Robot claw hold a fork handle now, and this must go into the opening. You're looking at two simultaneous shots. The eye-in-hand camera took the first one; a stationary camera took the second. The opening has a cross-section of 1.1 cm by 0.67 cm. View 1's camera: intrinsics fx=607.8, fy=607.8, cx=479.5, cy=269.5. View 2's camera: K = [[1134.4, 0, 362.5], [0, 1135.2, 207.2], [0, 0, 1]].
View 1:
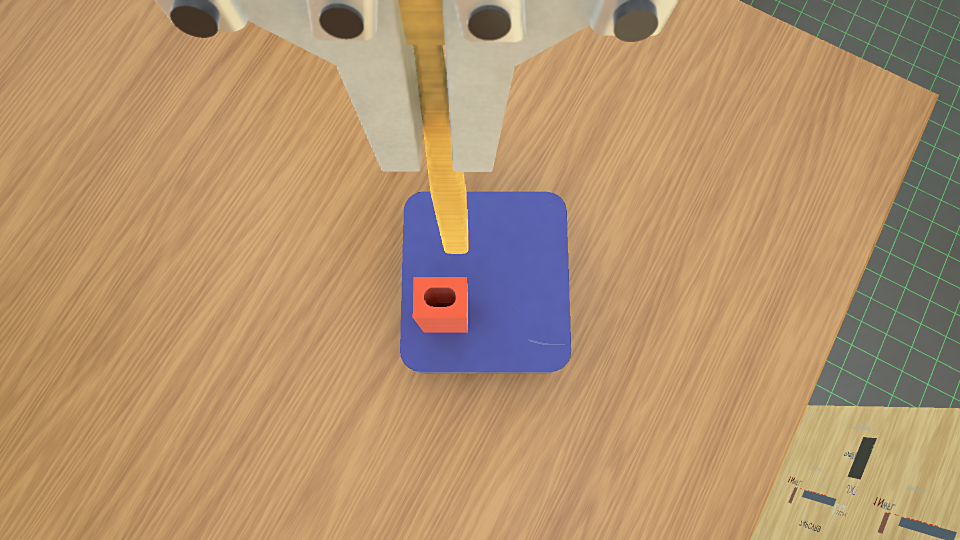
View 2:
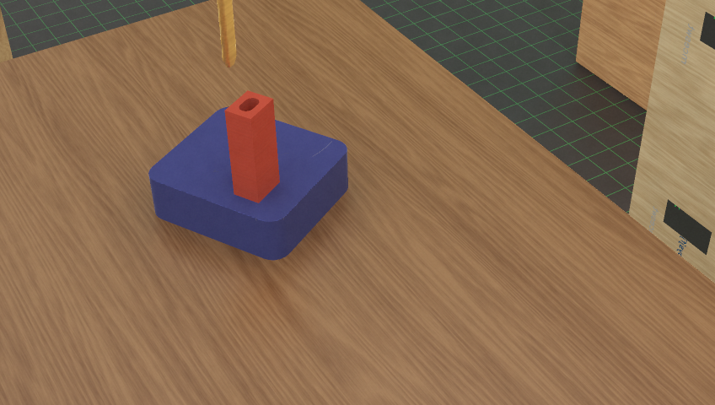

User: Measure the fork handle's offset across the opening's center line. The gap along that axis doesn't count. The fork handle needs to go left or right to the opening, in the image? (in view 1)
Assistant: Left
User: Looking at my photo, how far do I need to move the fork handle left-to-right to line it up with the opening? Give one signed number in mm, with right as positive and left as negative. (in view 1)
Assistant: -6.0 mm
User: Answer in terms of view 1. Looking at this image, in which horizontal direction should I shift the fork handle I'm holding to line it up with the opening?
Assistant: To the left.
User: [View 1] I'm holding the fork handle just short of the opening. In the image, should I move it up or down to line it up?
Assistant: down
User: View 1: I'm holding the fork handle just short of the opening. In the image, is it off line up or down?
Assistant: up
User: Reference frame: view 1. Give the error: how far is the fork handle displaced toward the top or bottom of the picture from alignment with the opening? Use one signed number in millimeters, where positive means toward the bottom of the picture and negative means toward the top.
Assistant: -12.9 mm
